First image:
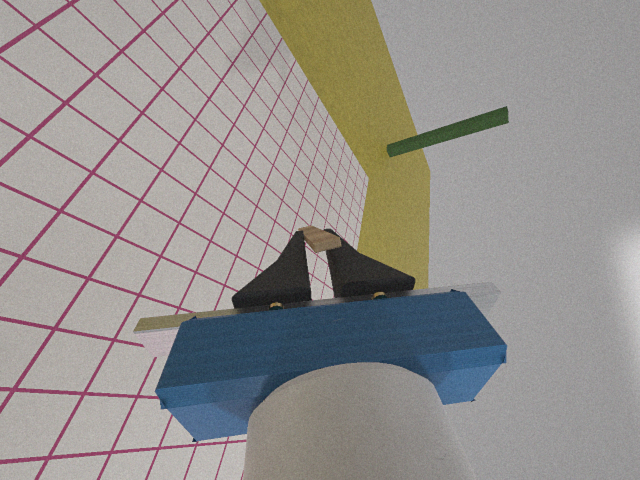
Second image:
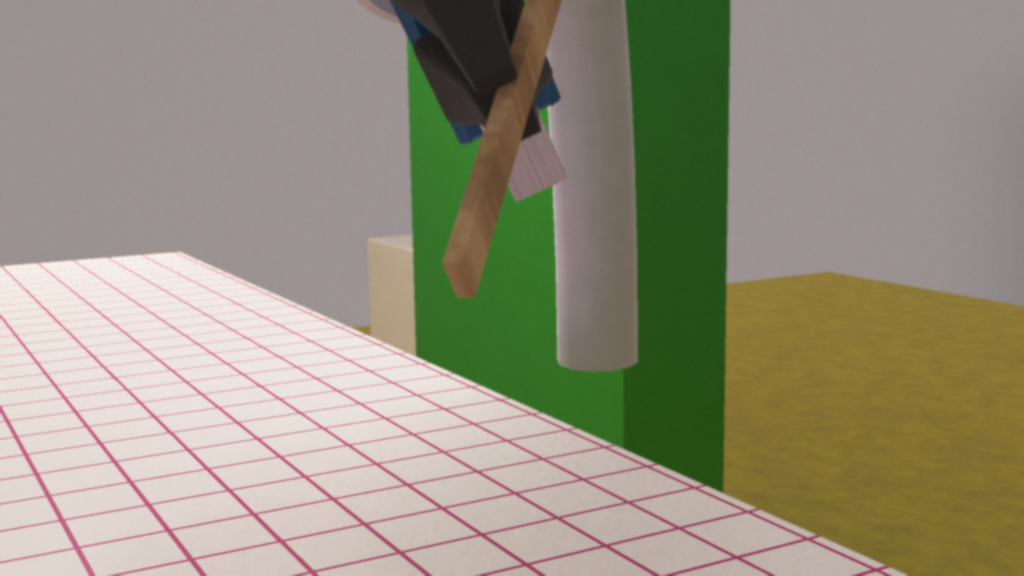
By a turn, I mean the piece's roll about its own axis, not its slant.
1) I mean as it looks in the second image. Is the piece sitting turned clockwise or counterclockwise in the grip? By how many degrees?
clockwise, 8°

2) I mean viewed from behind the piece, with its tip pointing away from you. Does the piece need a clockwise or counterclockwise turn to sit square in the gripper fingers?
clockwise

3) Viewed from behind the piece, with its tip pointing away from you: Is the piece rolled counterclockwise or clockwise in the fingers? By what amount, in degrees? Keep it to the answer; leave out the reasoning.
counterclockwise, 8°

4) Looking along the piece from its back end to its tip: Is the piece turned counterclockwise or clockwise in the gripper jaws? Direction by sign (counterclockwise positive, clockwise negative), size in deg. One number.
+8
